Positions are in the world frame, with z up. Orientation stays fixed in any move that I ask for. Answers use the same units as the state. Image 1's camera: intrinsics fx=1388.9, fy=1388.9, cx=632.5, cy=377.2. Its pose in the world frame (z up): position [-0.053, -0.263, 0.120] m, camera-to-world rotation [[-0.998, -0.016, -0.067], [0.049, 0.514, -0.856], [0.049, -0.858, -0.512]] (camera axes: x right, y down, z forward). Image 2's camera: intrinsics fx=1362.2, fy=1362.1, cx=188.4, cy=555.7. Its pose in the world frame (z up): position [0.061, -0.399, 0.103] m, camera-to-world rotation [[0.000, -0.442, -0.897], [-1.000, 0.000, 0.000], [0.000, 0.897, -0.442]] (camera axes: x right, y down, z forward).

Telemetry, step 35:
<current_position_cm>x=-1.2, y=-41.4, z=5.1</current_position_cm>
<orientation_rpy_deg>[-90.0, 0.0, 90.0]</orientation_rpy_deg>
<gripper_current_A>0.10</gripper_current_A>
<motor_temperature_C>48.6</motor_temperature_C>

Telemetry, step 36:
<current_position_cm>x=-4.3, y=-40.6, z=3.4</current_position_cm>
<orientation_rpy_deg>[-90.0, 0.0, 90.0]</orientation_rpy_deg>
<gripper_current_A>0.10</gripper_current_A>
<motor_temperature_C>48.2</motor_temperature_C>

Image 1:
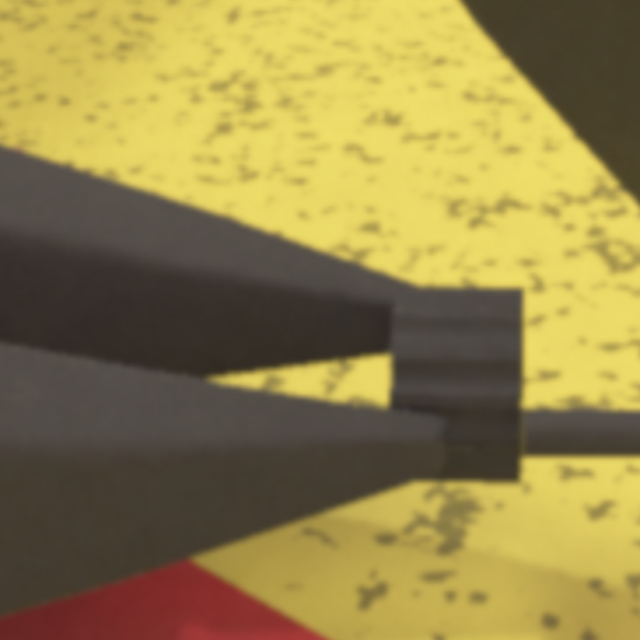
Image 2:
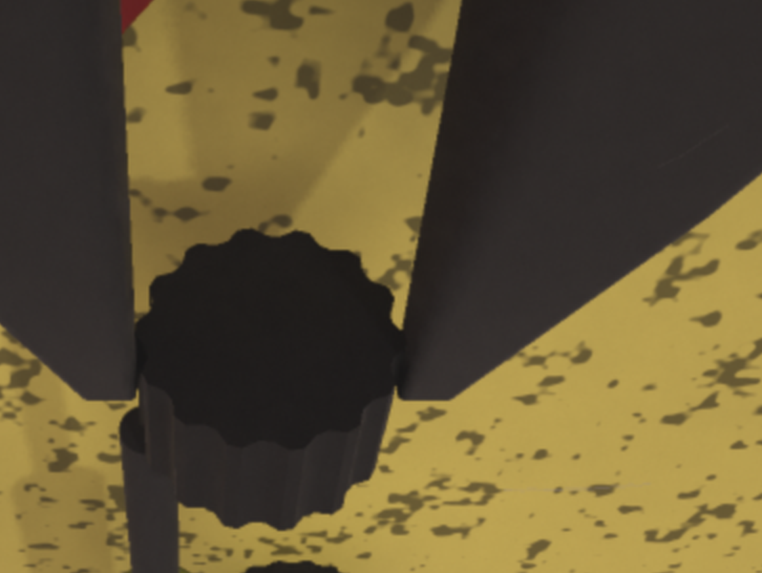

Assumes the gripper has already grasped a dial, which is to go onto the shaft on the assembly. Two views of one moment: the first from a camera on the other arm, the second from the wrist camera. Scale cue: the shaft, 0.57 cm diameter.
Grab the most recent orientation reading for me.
[-90.0, 0.0, 90.0]

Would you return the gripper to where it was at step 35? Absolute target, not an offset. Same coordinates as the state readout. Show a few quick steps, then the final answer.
Now at x=-4.3, y=-40.6, z=3.4
Move by x=3.1, y=-0.8, z=1.7
x: -4.3 + 3.1 = -1.2
y: -40.6 - 0.8 = -41.4
z: 3.4 + 1.7 = 5.1
So: x=-1.2, y=-41.4, z=5.1

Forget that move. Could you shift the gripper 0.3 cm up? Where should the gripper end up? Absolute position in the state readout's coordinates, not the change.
x=-4.3, y=-40.6, z=3.7
